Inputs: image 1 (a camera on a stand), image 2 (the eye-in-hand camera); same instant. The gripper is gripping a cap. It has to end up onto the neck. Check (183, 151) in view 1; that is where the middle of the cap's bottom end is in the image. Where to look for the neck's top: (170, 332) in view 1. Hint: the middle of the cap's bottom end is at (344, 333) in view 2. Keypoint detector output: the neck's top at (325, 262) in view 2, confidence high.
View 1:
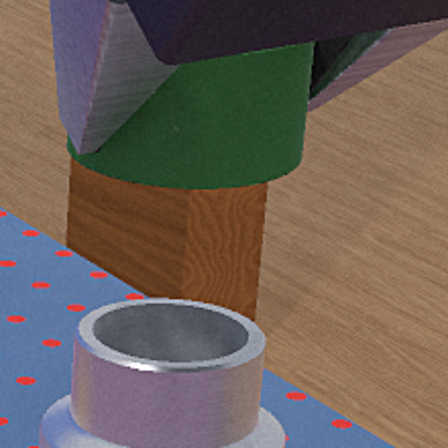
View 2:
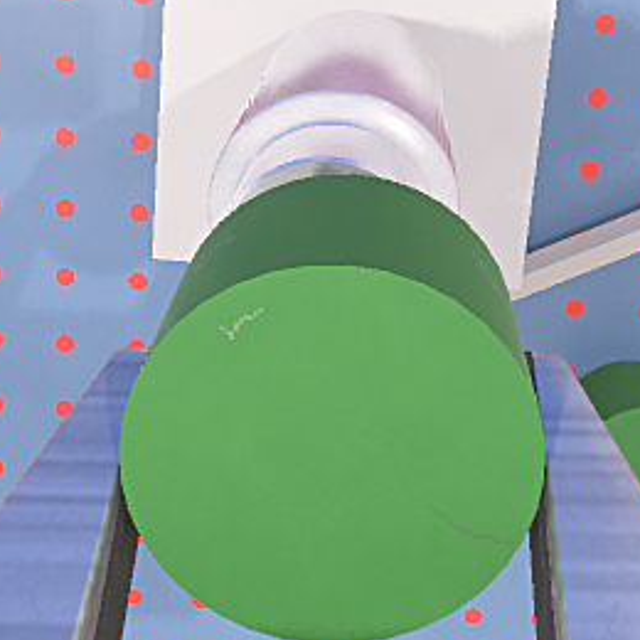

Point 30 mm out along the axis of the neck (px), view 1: (184, 147)
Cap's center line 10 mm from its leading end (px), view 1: (188, 88)
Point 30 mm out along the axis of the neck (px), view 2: (304, 395)
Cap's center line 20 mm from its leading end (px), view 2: (332, 460)
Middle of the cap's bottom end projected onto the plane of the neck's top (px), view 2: (355, 225)
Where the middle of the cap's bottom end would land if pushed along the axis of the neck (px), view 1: (170, 316)

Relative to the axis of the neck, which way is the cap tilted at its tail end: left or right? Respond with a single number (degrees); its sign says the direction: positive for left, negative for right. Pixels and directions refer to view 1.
0

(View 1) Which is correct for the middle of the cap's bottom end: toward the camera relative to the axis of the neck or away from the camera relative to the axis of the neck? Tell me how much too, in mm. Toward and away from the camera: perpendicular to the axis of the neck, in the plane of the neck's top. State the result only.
Away, 7 mm

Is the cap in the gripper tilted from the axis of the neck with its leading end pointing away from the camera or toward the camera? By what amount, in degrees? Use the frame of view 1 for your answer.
0 degrees

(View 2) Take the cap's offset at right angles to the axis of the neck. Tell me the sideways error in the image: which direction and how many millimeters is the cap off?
Right, 3 mm

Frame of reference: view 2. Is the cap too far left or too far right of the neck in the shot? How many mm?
Right, 3 mm
